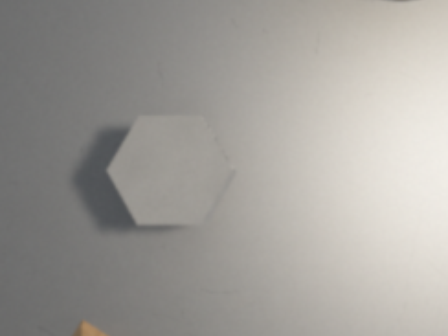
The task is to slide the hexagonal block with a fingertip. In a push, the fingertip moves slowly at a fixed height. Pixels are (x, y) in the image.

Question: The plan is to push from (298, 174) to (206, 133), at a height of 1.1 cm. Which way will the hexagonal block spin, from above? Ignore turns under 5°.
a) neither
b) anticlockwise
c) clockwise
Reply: b
